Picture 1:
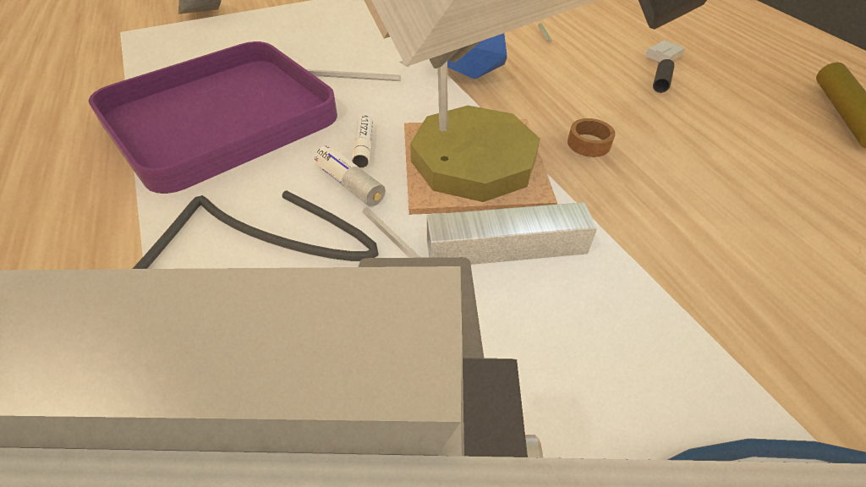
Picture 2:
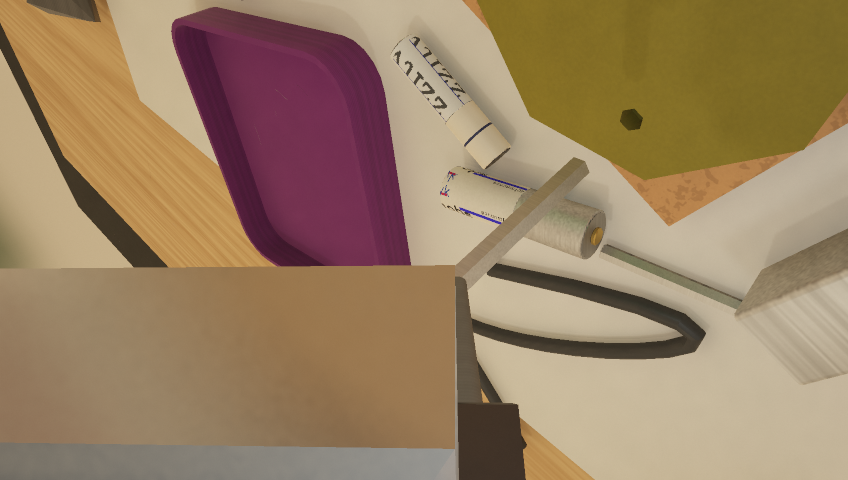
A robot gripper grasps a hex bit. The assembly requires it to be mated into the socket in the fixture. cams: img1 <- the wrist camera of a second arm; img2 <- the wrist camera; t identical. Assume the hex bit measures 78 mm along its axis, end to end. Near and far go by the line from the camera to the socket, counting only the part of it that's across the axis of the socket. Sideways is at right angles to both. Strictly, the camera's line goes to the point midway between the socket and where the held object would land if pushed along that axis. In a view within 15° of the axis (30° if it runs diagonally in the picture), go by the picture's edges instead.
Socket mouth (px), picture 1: [444, 158]
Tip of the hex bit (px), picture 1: [443, 129]
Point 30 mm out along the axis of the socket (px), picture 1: [446, 112]
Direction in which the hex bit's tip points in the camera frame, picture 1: [0.03, 0.65, 0.76]
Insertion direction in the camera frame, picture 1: [-0.01, 0.67, 0.74]
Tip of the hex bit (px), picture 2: [579, 167]
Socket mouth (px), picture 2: [631, 119]
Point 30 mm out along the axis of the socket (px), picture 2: [551, 188]
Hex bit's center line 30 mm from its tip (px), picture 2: [481, 259]
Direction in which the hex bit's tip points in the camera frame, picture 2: [0.66, -0.55, 0.50]
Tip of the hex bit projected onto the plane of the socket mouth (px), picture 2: [628, 124]
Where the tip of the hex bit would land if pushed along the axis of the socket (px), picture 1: [442, 159]
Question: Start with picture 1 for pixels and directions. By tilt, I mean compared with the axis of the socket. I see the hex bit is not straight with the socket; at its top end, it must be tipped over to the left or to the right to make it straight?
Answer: It must be tipped to the right.
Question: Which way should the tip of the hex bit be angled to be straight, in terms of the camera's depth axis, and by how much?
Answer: Toward the camera, 2°
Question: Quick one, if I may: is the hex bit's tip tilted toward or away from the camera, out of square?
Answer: Away
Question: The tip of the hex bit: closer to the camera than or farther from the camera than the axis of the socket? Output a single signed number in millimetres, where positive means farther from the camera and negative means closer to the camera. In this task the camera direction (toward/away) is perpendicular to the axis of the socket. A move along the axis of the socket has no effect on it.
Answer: 0
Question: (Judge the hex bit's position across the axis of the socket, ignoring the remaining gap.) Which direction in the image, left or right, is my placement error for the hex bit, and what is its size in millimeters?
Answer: Left, 1 mm
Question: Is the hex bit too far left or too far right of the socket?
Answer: left
